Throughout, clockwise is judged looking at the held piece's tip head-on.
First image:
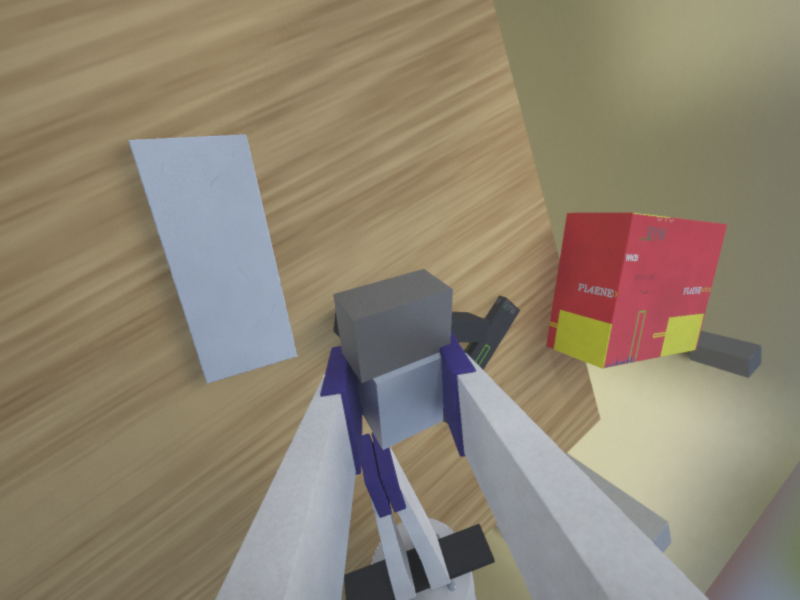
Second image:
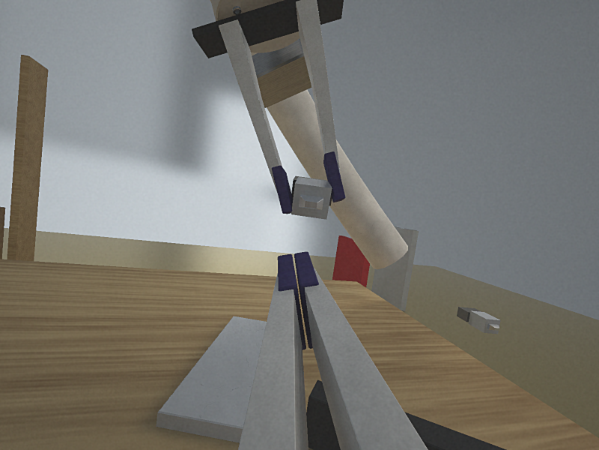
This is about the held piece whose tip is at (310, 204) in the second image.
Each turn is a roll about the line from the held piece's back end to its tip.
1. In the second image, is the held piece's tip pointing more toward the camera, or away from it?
toward

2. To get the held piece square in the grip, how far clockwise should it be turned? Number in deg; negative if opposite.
-21.6

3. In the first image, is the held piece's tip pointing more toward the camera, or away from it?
away

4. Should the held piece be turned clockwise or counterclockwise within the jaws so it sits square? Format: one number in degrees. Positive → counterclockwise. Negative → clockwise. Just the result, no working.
+21.6
